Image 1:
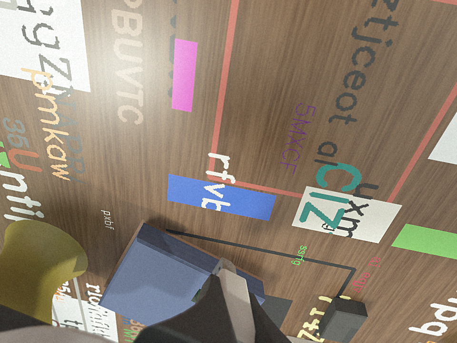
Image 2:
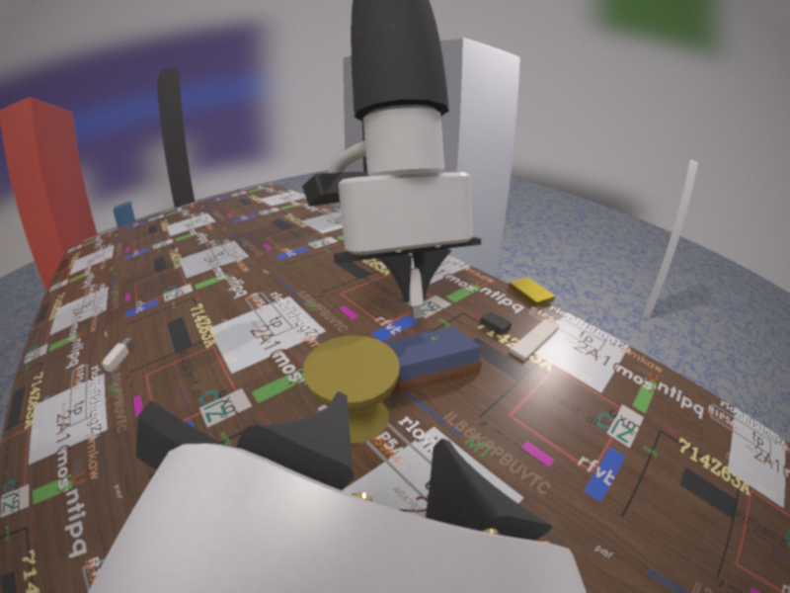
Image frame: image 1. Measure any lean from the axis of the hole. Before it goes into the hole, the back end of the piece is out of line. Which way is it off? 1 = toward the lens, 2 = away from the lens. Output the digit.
1
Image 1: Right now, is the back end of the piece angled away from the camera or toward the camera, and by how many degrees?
Toward the camera, 6 degrees
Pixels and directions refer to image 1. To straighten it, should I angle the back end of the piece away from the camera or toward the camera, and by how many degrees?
Away from the camera, 6 degrees
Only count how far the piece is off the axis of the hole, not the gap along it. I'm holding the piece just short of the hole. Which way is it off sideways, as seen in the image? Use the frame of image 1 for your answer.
Right.
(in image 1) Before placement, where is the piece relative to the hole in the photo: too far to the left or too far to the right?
It's too far to the right.
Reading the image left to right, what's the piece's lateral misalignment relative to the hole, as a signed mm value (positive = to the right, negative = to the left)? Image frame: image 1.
+9.0 mm
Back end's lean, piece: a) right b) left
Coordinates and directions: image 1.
a
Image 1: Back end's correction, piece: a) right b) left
b
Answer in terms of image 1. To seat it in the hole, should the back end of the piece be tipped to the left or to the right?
left
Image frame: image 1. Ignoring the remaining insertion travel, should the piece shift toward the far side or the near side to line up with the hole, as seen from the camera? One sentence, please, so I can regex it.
It should shift toward the far side.
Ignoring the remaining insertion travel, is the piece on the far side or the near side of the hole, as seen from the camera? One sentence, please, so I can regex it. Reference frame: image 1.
It is on the near side.
